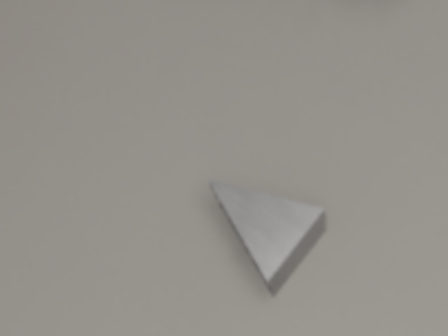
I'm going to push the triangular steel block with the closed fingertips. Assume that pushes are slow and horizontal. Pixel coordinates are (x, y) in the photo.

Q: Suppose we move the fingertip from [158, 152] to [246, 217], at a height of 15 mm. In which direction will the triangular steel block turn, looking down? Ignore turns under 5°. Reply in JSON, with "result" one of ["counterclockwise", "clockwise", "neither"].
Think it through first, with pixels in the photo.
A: In the photo, it goes mostly right.
The center of mass is at [269, 233].
The push's line passes through the center of mass.
Pushing right, through the center of mass, slides it with almost no turn.
Answer: {"result": "neither"}
